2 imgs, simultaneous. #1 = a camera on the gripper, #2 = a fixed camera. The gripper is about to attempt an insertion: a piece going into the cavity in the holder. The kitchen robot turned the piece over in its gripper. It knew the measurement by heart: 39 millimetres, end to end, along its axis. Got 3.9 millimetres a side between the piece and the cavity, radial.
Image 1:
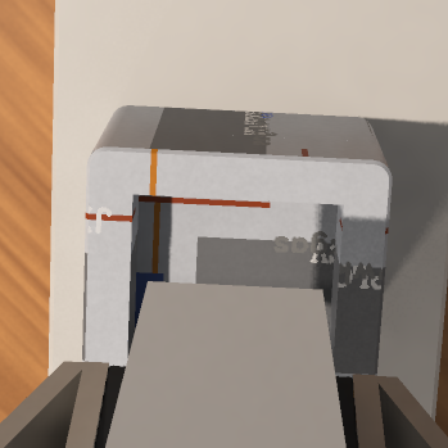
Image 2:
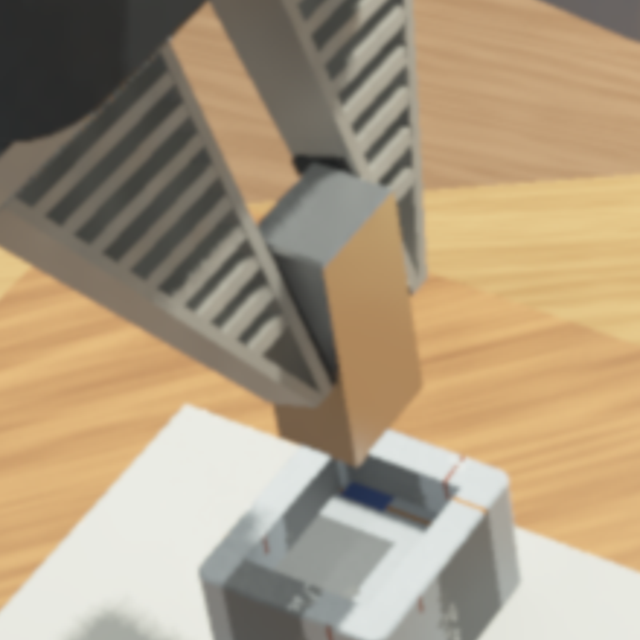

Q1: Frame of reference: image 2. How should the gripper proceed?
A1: It's lined up and straight, so guide it straight in.
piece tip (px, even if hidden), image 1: [232, 346]
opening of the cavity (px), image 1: [234, 284]
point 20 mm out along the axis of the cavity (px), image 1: [230, 358]
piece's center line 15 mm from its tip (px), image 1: [228, 422]
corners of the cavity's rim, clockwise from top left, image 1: [132, 194], [343, 204], [332, 371], [127, 362]
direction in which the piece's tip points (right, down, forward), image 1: [-0.01, -0.19, 0.98]
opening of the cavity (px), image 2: [354, 522]
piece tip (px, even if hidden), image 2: [352, 414]
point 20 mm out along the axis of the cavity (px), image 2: [337, 427]
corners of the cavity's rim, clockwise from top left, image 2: [341, 443], [462, 487], [367, 606], [244, 558]
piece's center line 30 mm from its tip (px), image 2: [326, 261]
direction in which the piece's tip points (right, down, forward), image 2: [-0.01, 0.80, 0.61]
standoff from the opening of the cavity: 24.0 mm
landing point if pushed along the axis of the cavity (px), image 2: [371, 530]
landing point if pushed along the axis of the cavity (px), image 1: [236, 259]
